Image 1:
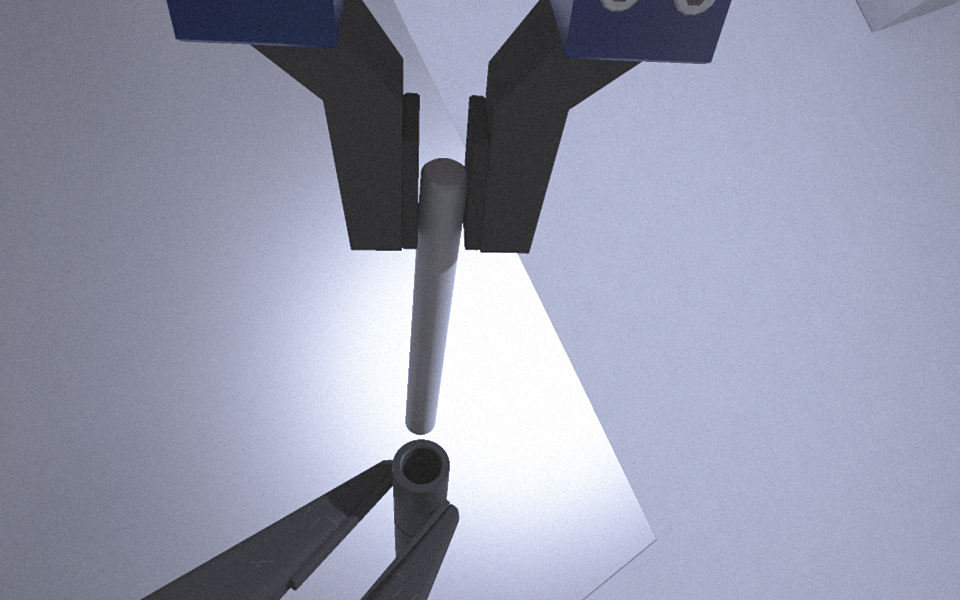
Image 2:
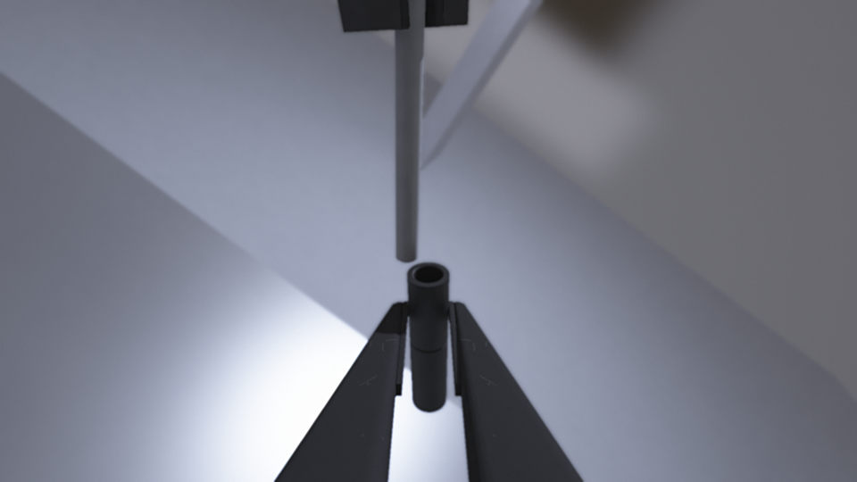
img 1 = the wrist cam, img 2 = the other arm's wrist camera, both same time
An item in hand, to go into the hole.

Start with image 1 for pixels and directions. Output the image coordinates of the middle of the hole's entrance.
(421, 464)
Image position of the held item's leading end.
(420, 422)
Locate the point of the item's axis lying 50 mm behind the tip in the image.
(434, 276)
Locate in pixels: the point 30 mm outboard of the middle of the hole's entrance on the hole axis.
(423, 387)
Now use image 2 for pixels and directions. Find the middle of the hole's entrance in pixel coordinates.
(428, 273)
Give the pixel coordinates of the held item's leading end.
(406, 257)
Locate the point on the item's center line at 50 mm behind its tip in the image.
(408, 80)
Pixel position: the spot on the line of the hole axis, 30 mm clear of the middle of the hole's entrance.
(427, 173)
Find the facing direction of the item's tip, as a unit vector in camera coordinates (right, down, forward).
[-0.04, 0.86, 0.51]
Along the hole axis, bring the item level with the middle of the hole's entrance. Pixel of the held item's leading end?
(406, 259)
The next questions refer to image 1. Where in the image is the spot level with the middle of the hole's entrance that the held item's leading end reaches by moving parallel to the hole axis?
(420, 423)
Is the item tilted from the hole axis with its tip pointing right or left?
left
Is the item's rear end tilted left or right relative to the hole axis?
right
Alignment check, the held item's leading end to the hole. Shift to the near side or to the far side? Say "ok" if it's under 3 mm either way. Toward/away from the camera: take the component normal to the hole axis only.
near side
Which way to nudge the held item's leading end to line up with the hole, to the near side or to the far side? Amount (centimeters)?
near side, 0.99 cm
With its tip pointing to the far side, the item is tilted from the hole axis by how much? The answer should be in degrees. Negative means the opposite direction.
1
